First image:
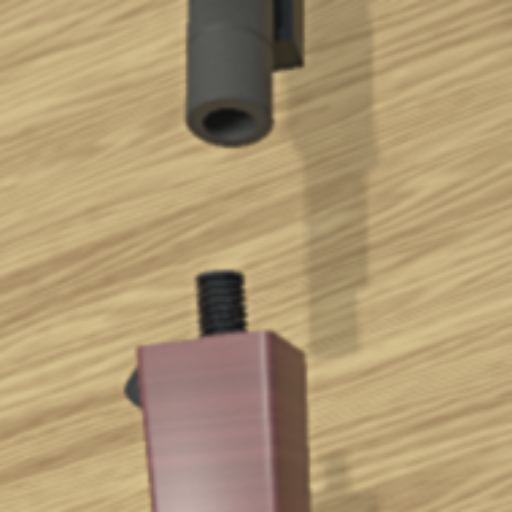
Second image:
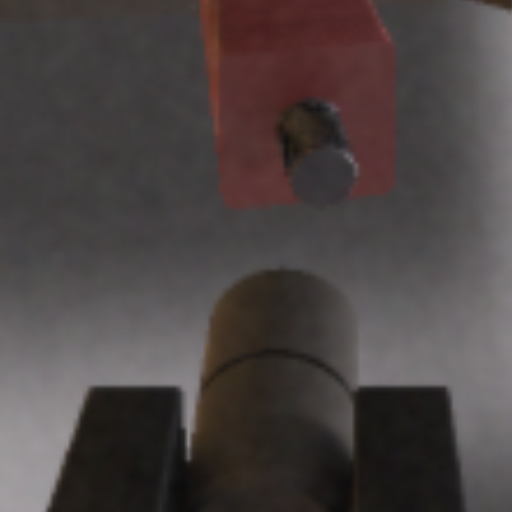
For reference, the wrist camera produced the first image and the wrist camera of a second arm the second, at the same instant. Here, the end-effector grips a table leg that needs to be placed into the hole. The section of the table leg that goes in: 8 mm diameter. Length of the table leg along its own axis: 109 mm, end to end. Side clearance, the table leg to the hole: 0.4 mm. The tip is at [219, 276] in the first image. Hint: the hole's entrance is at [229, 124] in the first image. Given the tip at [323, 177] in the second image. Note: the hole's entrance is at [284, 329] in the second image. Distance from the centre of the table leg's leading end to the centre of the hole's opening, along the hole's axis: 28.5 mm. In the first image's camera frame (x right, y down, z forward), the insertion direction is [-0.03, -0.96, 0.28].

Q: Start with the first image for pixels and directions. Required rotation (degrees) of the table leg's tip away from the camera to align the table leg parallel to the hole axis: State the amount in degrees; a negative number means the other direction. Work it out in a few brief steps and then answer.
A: If it were straight, the table leg would be seen about 64° from end-on
It's seen about 74° from end-on
Its back end leans 74 - 64 = 10° farther from the camera, so its tip points closer to the camera
Answer: 10

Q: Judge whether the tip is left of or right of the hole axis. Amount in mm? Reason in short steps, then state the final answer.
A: Tip at [219, 276], hole at [229, 124]
Gap along the axis ≈ 28.5 mm
Pushed straight in, it lands at [220, 114]
Its miss has a component of 8.9 px left
Scale that way ≈ 6.21 px/mm
Offset = 8.9 / 6.21 = 1.4 mm
Answer: 1.4 mm left

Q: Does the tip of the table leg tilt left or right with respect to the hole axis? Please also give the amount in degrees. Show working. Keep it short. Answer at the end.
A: Tip at [219, 276]
30 mm back along its center line: [232, 471]
If it were straight, that would be at [218, 465]
The difference has a component of 13.6 px right
At about 6.84 px/mm, that's 13.6 / 6.84 = 2.0 mm
Its back end leans asin(2.0 / 30) = 4° that way, so its tip points left
Answer: 4 deg left

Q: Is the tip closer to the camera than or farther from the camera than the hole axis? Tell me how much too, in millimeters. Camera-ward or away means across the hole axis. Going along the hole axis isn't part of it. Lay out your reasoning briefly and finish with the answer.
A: The first image: tip at [219, 276], hole at [229, 124]
The second image: tip at [323, 177], hole at [284, 329]
Let g be the gap along the axis, d the offset away from the first image's camera, and s the offset to the right in the first image
s ≈ -1.4 mm
In the first image it looks 22.1 mm out along the axis: 0.83 g + 0.56 d = 22.1
In the second image it looks 2.8 mm across the axis (right is positive): -0.9 d - 0.43 s = 2.8
Solving: g = 28.3 mm, d = -2.4 mm
Answer: 2.4 mm closer
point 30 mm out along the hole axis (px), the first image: [229, 292]
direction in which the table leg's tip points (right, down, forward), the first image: [-0.07, -0.99, 0.10]
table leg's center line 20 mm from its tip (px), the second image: [298, 92]
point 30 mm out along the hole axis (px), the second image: [299, 166]
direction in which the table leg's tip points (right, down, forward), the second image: [0.19, 0.37, -0.91]
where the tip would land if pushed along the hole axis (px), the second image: [313, 334]
